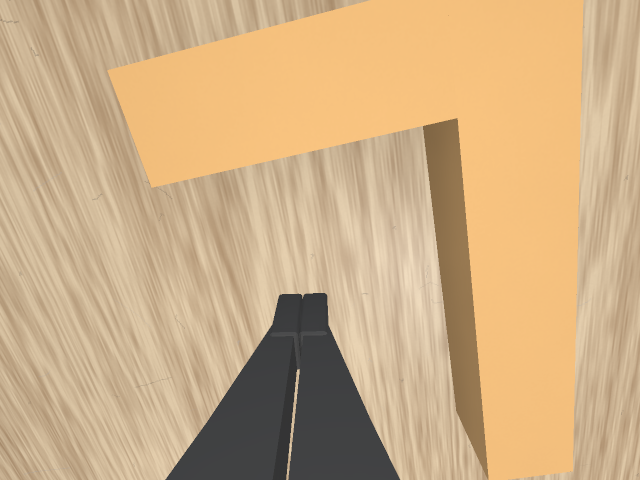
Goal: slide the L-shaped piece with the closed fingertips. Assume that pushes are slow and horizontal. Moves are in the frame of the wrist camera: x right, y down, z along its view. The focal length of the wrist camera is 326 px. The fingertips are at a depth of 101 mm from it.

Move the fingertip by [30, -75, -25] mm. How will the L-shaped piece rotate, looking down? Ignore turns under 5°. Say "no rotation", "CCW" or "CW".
CW
